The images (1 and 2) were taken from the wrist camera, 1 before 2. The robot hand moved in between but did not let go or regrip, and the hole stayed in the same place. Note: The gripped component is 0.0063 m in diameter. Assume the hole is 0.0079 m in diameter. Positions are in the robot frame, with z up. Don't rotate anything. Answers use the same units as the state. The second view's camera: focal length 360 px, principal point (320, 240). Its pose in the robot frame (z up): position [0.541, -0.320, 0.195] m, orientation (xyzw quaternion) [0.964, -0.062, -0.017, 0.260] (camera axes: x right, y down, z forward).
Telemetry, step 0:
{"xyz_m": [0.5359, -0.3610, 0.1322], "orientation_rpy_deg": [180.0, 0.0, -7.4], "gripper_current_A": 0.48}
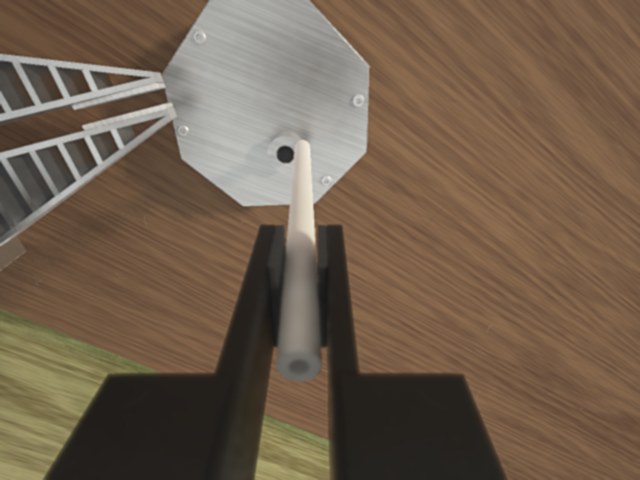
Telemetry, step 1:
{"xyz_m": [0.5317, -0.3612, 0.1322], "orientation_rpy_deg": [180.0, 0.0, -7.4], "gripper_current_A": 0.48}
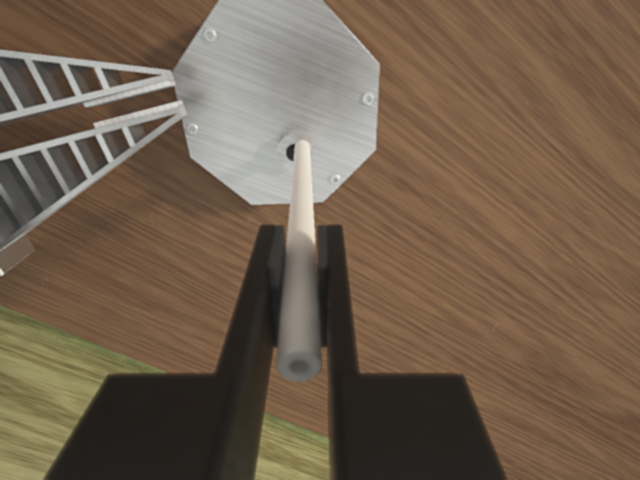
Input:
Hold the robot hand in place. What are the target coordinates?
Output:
[0.5317, -0.3612, 0.1322]
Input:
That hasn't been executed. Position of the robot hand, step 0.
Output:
[0.5359, -0.3610, 0.1322]
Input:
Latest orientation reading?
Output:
[180.0, 0.0, -7.4]
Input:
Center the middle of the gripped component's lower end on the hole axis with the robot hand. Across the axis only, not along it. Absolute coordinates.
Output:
[0.5282, -0.3632, 0.1322]
